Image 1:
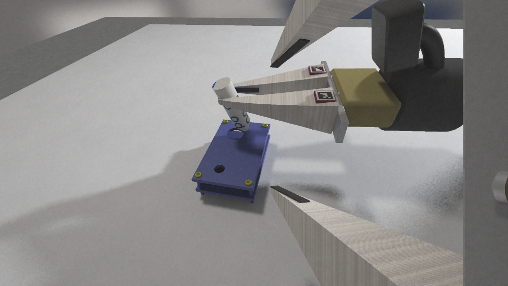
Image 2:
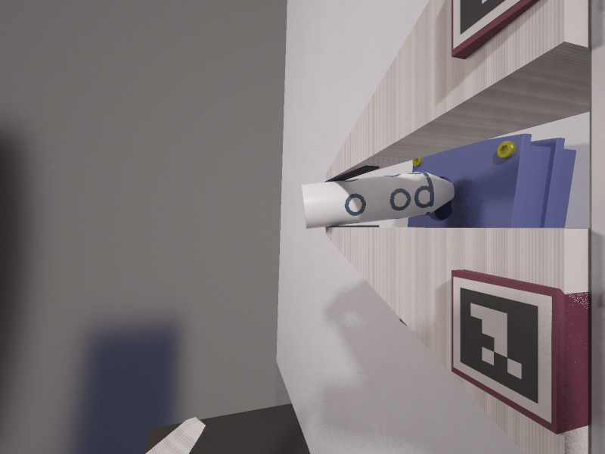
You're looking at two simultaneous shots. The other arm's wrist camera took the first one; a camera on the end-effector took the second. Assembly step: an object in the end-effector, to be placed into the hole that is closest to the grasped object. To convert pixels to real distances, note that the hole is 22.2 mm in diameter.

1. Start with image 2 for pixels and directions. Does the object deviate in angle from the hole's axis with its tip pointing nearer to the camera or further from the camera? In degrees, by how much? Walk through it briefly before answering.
If it were straight, the object would be seen about 47° from end-on
It's seen about 63° from end-on
Its rear end leans 63 - 47 = 16° further from the camera, so its tip points nearer to the camera
Final answer: nearer, 16°
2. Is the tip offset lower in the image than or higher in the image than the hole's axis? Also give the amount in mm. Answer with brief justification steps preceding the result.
Tip at (450, 190), hole at (439, 198)
Gap along the axis ≈ 5.8 mm
Pushed straight in, it lands at (460, 191)
Its miss has a component of 8.6 px toward the top of the picture
Scale that way ≈ 2.1 px/mm
Offset = 8.6 / 2.1 = 4.1 mm
Final answer: higher, 4.1 mm
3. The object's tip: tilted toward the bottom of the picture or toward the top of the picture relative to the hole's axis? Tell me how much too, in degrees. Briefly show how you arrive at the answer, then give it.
Tip at (450, 190)
50 mm back along its center line: (340, 202)
If it were straight, that would be at (349, 186)
The difference has a component of 17.3 px toward the bottom of the picture
At about 2.34 px/mm, that's 17.3 / 2.34 = 7.4 mm
Its rear end leans asin(7.4 / 50) = 9° that way, so its tip points toward the top of the picture
Final answer: up, 9°
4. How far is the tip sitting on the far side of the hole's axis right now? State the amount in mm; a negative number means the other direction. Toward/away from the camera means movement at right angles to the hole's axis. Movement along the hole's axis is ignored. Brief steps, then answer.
Image 2: tip at (450, 190), hole at (439, 198)
Image 1: tip at (245, 128), hole at (234, 133)
Let g be the gap along the axis, d the offset away from image 2's camera, and s the offset downward in image 2
s ≈ -4.1 mm
In image 2 it looks -4.2 mm out along the axis: 0.75 g + 0.66 d + 0.01 s = -4.2
In image 1 it looks 13.5 mm across the axis (right is positive): -0.93 d - 0.36 s = 13.5
Solving: g = 5.8 mm, d = -12.9 mm
Final answer: -12.9
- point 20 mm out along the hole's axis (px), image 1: (233, 120)
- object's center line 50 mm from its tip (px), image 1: (228, 96)
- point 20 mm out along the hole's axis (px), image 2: (405, 197)
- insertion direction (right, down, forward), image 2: [0.96, 0.00, 0.29]
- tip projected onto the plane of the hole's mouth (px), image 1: (245, 132)
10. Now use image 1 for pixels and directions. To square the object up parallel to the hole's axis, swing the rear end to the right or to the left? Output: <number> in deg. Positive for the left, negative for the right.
-17
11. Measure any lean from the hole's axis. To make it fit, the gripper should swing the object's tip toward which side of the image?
Left
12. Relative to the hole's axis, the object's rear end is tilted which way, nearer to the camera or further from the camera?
nearer
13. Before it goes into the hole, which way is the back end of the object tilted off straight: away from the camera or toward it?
The back end is tilted 3° toward the camera.
